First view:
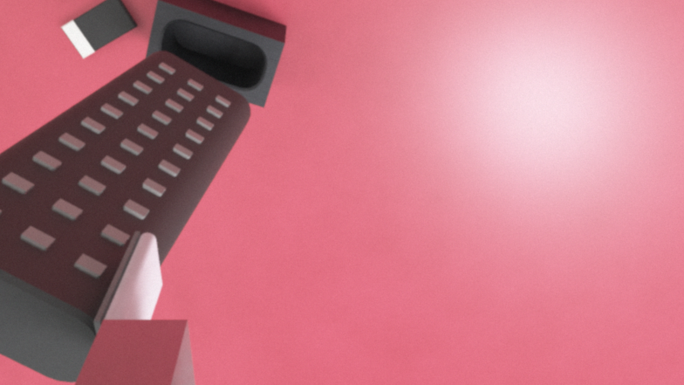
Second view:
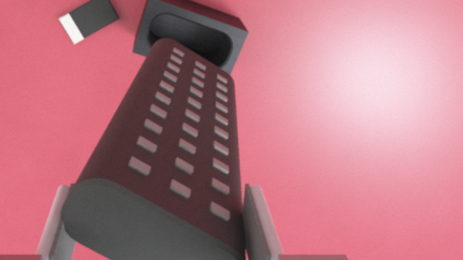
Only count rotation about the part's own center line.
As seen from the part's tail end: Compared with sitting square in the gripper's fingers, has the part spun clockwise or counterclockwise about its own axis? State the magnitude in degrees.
clockwise, 30 deg
